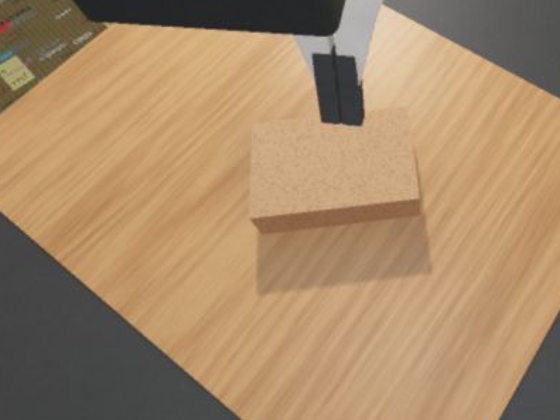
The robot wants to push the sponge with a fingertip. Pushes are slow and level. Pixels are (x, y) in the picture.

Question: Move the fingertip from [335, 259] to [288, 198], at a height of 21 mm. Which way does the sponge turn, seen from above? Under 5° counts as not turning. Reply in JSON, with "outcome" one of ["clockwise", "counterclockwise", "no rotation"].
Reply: {"outcome": "clockwise"}
